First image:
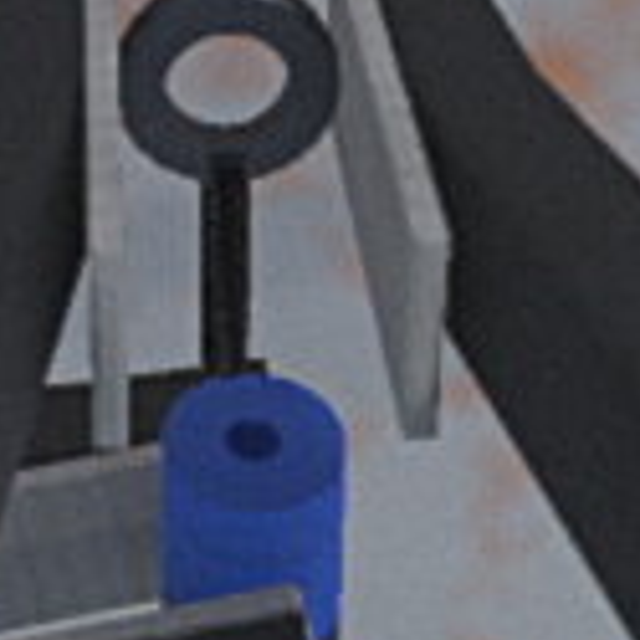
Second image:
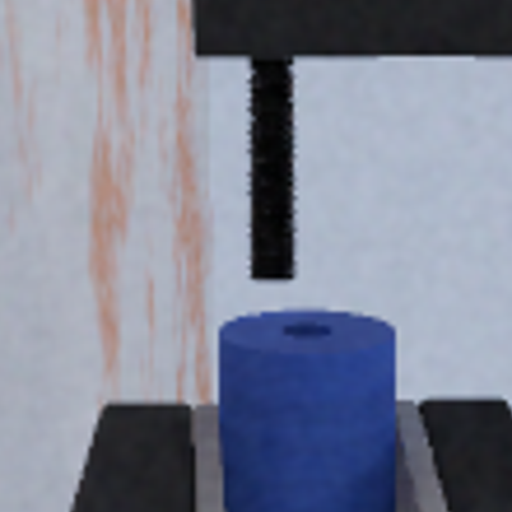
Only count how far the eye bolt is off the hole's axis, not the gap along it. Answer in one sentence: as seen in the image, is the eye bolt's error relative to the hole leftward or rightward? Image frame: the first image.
Its error is leftward.

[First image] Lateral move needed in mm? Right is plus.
2.4 mm

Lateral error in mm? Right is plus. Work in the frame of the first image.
-2.4 mm

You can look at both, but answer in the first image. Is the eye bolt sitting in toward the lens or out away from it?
out
